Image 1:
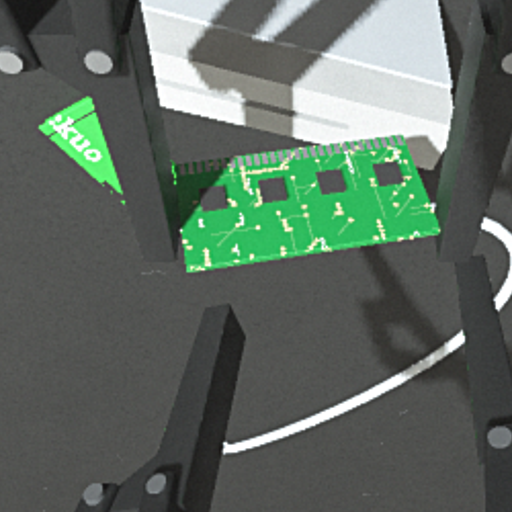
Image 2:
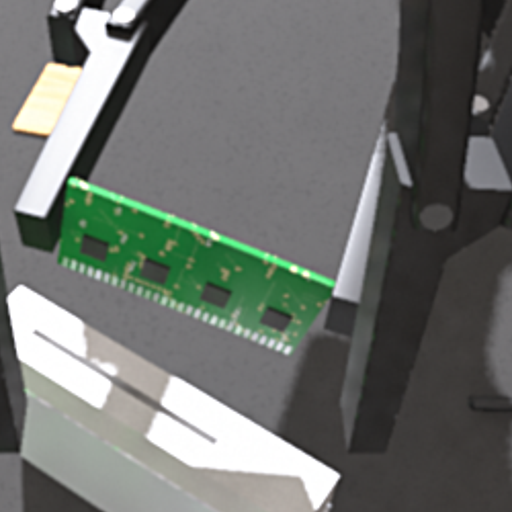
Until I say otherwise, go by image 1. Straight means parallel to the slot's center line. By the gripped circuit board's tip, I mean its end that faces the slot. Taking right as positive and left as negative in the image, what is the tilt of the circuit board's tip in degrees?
-12.8°
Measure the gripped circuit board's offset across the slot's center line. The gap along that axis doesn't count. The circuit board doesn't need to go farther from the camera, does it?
Yes, it does.
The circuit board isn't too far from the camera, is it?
No, it isn't.
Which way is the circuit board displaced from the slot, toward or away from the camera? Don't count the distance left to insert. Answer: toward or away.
toward
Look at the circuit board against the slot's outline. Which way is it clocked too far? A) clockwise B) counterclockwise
B
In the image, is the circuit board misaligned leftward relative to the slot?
No
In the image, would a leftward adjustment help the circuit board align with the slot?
Yes
